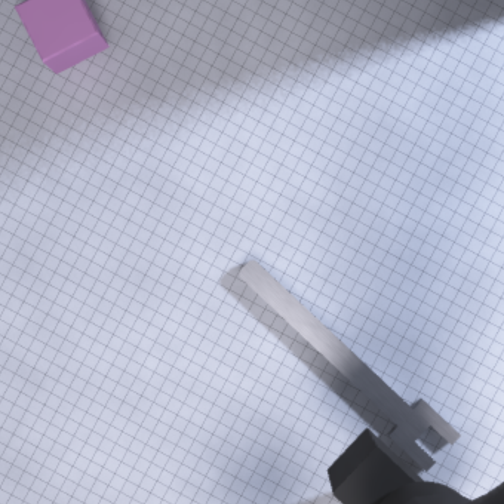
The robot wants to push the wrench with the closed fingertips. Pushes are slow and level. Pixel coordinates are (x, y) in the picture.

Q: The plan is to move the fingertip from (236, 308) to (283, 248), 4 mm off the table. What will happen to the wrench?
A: It slides, and turns clockwise by about 20° (seen from above).
